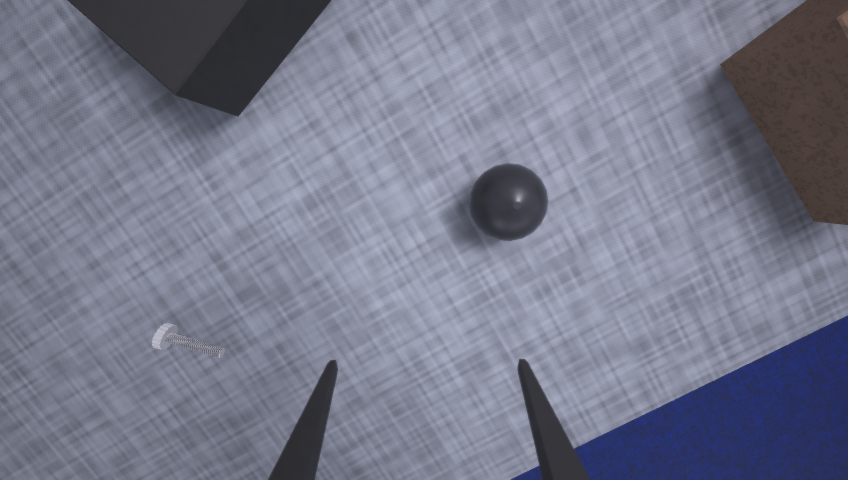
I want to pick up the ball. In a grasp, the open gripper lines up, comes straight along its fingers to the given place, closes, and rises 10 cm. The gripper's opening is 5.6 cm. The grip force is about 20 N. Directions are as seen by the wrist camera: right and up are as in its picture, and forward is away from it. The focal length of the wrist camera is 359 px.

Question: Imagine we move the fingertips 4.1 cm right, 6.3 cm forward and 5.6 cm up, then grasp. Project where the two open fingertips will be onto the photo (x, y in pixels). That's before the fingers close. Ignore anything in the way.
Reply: [452, 204] and [568, 203]

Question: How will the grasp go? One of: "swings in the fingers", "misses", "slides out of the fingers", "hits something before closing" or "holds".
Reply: holds

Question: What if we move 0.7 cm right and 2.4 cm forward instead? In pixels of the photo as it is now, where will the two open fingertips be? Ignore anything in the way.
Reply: [371, 342] and [520, 341]

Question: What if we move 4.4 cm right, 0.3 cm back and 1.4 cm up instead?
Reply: [479, 320] and [665, 319]

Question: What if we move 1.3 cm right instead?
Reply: [380, 364] and [561, 363]
